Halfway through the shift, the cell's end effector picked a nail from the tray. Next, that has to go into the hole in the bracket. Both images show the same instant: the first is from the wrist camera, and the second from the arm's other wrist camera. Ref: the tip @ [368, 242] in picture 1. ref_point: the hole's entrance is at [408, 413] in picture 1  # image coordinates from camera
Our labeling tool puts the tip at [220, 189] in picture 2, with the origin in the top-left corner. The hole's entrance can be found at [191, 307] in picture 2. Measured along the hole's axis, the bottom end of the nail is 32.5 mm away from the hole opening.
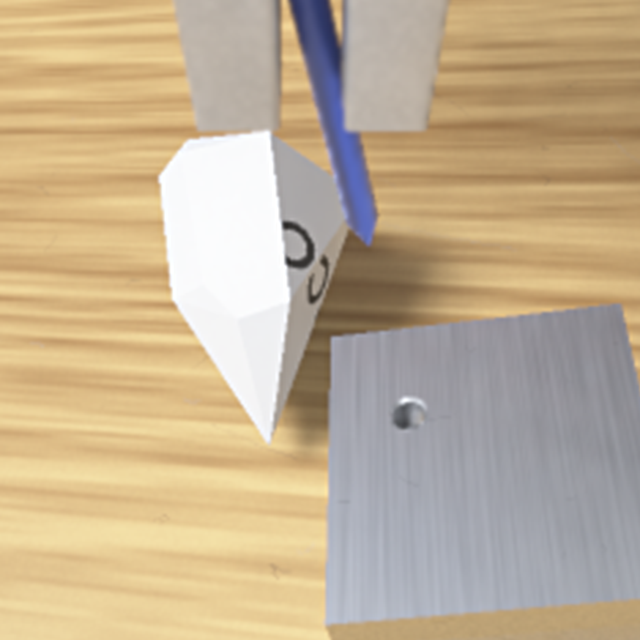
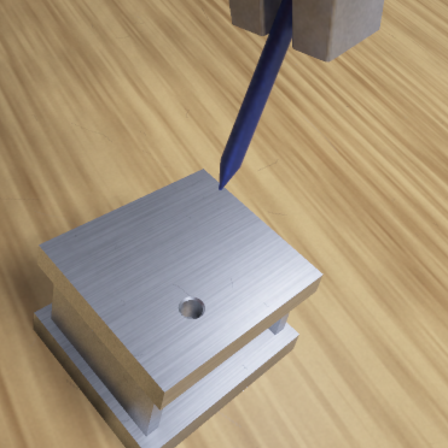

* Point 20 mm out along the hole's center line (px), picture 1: [383, 315]
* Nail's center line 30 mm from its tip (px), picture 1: [328, 78]
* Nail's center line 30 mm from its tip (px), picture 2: [279, 37]
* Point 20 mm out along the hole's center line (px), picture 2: [209, 239]
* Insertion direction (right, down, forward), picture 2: [-0.26, 0.82, 0.51]
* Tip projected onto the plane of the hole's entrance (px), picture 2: [190, 307]
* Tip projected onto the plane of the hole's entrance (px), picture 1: [410, 412]
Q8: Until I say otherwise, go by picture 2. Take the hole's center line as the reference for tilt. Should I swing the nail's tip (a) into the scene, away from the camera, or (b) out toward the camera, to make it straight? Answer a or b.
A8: a
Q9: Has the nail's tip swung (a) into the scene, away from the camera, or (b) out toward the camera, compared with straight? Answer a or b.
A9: b
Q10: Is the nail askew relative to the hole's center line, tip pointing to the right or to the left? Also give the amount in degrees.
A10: Left, 6°
